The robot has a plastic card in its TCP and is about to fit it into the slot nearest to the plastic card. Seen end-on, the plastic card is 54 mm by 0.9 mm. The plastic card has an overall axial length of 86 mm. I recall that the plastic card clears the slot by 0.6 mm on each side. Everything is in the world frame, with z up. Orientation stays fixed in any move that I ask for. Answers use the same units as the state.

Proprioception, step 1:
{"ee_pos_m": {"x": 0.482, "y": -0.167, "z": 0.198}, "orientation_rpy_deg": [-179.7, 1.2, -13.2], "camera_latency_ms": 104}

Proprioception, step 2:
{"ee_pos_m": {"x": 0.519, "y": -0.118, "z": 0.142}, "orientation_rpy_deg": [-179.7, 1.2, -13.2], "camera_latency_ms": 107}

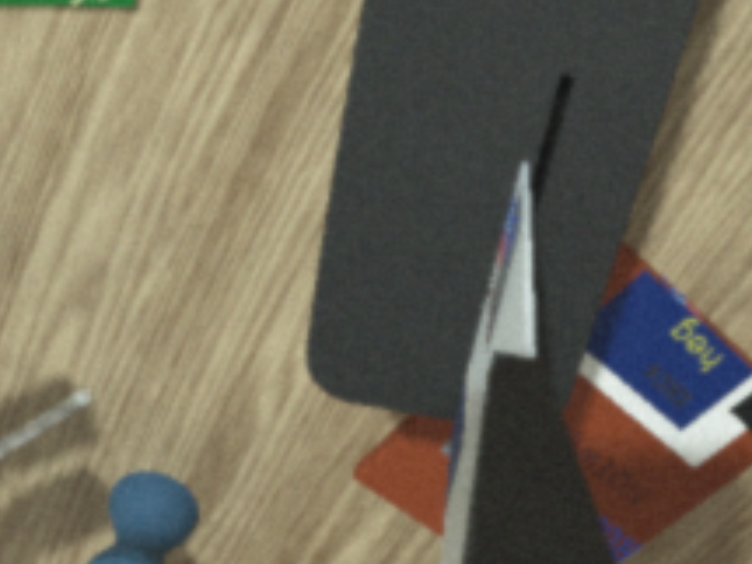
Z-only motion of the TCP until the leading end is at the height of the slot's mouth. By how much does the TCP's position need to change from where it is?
{"x": 0.000, "y": 0.000, "z": 0.000}

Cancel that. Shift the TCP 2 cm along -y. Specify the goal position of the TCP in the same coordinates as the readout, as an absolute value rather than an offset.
{"x": 0.519, "y": -0.138, "z": 0.142}

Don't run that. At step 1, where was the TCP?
{"x": 0.482, "y": -0.167, "z": 0.198}

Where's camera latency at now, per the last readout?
107 ms
